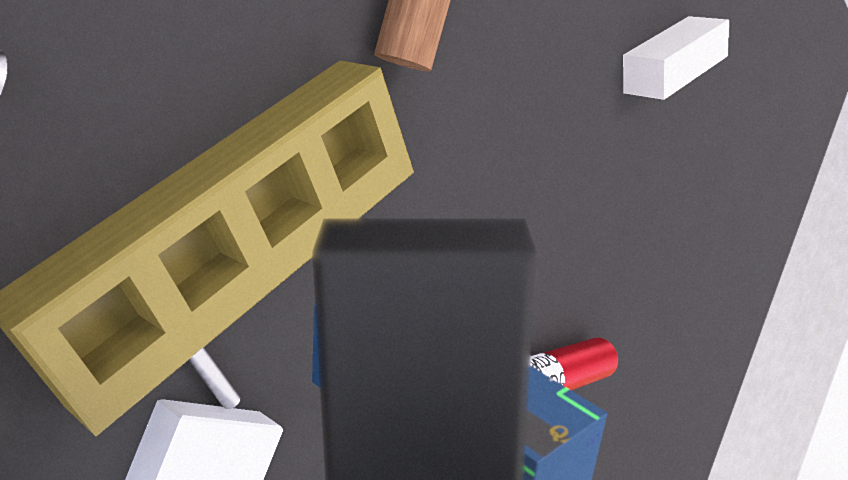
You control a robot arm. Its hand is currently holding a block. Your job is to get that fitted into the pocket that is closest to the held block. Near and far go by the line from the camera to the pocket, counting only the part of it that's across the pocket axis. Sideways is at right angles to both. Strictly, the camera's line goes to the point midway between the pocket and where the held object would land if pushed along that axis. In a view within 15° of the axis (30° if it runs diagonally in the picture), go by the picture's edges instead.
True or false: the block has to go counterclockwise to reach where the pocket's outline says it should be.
True.
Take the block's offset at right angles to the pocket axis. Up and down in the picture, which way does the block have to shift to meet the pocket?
Down
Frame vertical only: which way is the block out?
Toward the top
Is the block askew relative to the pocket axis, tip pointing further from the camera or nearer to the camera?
Nearer
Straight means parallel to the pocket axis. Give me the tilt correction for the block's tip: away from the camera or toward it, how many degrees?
Away from the camera, 3°
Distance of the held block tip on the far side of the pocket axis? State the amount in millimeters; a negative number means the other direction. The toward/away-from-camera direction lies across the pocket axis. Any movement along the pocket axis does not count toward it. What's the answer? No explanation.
-8.0
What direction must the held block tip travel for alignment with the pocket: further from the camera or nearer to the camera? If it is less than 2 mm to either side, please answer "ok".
Further
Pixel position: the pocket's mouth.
x=205, y=261
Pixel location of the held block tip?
x=348, y=328
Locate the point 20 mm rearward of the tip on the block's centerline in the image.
x=428, y=384
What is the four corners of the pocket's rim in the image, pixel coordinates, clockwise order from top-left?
x=157, y=255, x=219, y=209, x=249, y=266, x=191, y=312
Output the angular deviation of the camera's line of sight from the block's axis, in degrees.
51 deg
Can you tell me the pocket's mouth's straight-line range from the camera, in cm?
18.7 cm
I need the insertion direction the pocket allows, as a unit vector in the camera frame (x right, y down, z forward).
[-0.72, -0.26, 0.65]
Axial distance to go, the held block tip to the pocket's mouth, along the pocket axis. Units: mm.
56.4 mm
